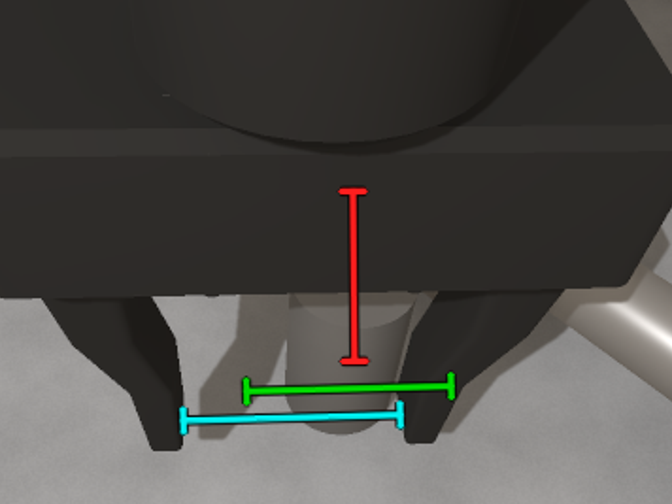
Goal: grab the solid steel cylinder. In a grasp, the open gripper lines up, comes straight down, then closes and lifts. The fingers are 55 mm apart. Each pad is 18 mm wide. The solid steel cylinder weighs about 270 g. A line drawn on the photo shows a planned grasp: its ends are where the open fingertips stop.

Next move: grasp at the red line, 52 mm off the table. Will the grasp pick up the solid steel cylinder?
No.
